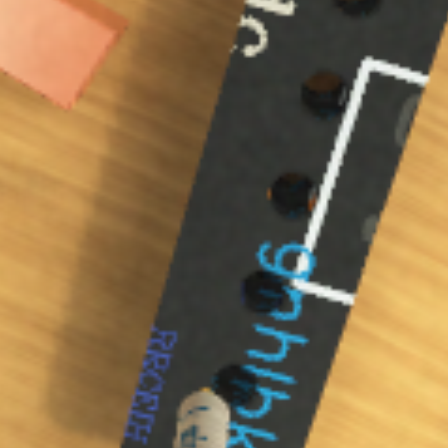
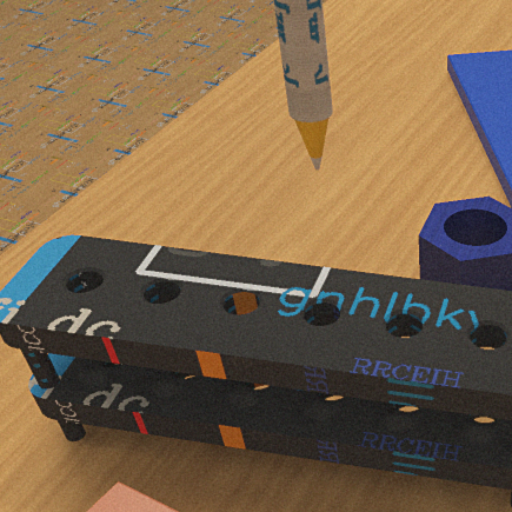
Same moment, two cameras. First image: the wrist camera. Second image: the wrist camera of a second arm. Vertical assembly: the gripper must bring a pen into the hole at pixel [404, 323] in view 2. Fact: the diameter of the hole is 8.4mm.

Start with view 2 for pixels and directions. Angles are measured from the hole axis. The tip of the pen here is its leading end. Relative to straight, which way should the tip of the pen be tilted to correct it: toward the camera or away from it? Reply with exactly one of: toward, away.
away

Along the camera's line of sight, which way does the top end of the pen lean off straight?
Away from the camera

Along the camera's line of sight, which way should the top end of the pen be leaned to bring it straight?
Toward the camera

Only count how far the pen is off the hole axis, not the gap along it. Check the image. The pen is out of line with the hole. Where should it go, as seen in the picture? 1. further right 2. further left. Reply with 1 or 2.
1

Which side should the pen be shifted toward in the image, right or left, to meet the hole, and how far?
Right, 14.9 mm

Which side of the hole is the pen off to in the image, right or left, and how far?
Left, 14.9 mm

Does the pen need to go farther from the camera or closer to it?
Farther from the camera, by 2.1 mm.

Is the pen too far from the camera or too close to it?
Too close to the camera, by 2.1 mm.
